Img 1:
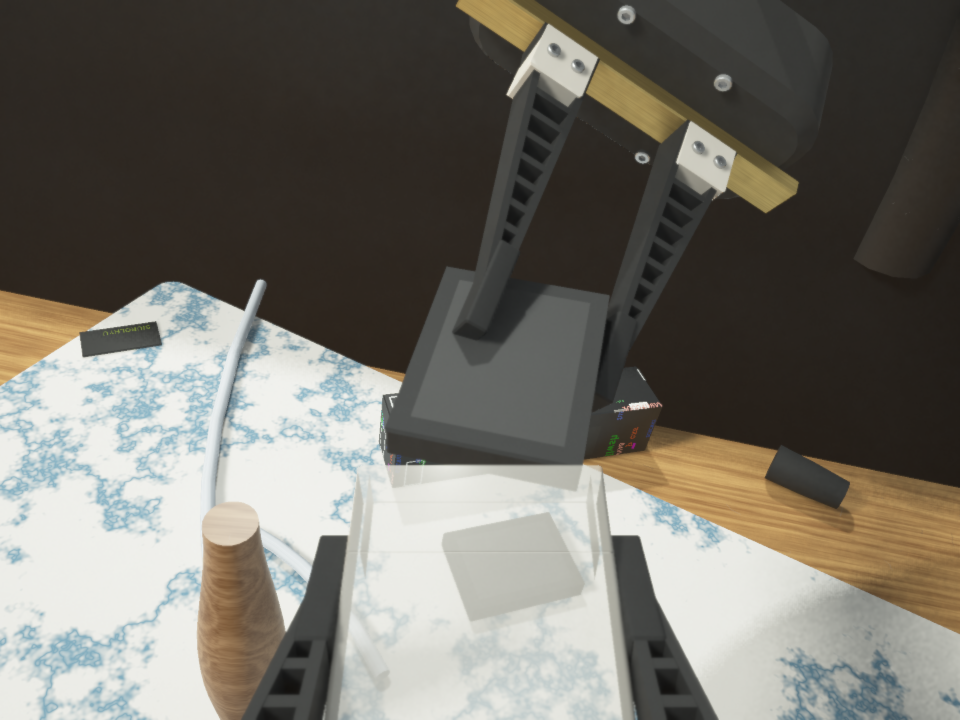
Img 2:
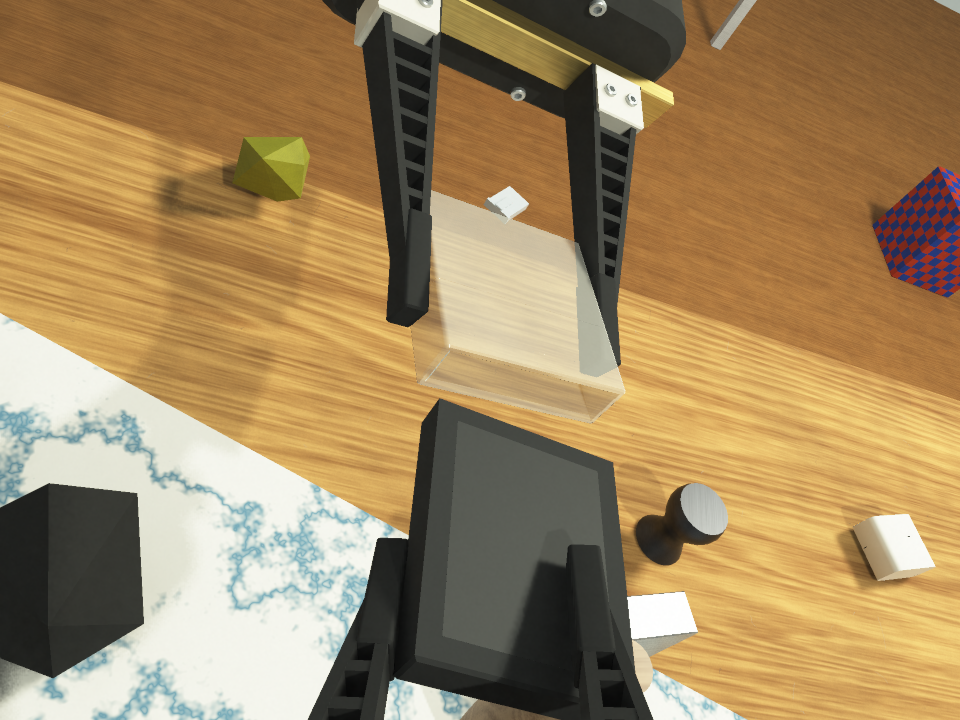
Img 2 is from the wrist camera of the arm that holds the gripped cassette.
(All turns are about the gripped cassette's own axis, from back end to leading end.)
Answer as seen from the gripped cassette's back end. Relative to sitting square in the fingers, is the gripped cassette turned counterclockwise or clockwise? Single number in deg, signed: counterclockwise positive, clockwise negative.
-27

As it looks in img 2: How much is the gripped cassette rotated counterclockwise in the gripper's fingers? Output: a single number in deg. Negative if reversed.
-27

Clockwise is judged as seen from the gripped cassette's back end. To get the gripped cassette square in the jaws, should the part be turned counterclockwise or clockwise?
Counterclockwise

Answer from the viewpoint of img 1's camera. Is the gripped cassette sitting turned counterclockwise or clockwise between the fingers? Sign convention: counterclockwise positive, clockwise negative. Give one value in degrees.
27
